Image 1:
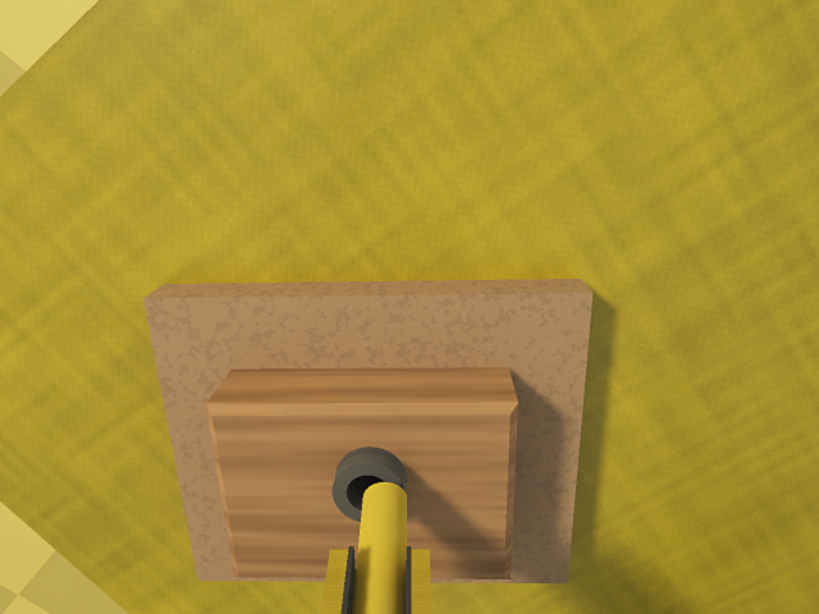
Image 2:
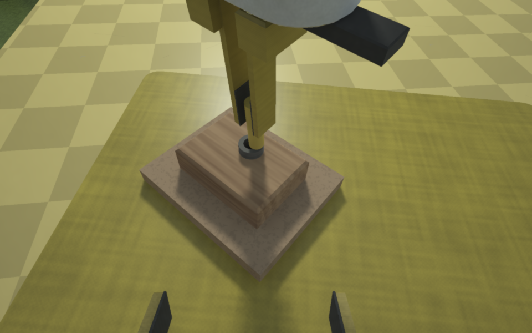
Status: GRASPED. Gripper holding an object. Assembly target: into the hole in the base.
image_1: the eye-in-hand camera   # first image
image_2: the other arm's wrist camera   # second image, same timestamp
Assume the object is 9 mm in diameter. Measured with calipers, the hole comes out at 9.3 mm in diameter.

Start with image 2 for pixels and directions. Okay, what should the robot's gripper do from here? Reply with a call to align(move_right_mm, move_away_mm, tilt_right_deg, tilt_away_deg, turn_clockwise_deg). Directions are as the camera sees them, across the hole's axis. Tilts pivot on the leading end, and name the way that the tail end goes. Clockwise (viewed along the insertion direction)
align(-3.2, 2.0, 4, 7, 0)
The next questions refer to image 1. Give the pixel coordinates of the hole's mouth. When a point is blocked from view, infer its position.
(368, 493)
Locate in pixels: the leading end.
(385, 498)
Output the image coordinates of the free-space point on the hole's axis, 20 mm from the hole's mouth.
(356, 567)
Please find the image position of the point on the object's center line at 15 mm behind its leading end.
(381, 561)
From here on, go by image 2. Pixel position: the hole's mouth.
(251, 143)
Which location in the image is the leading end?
(256, 143)
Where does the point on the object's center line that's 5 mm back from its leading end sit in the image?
(256, 137)
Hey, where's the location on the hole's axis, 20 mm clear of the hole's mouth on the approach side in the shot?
(251, 117)
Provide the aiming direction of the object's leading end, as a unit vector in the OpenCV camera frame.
[0.02, 0.53, 0.85]
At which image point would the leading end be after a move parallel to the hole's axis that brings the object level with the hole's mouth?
(256, 145)
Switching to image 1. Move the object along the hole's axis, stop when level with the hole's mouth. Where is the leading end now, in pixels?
(386, 491)
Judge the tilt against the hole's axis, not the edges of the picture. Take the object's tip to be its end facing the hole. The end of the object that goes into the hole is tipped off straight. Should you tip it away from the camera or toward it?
away
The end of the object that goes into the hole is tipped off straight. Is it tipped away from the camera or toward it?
toward
